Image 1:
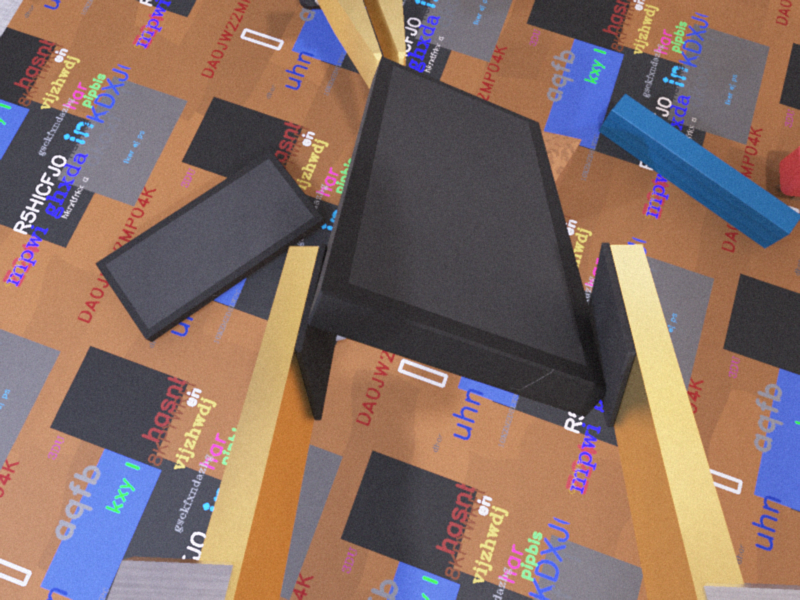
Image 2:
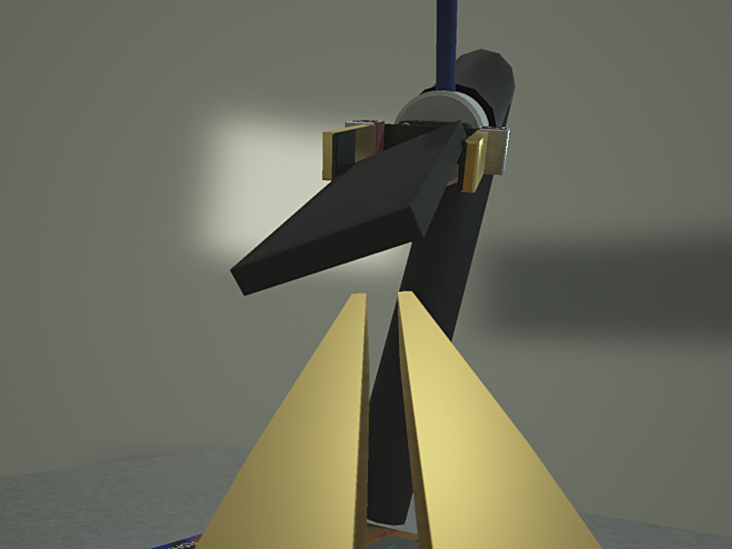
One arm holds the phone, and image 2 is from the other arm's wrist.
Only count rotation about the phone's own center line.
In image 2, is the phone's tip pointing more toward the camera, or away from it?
Toward
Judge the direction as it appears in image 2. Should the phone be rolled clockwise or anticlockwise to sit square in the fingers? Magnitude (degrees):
24.9° clockwise
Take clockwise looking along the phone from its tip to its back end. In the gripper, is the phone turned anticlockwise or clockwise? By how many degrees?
24.9° anticlockwise
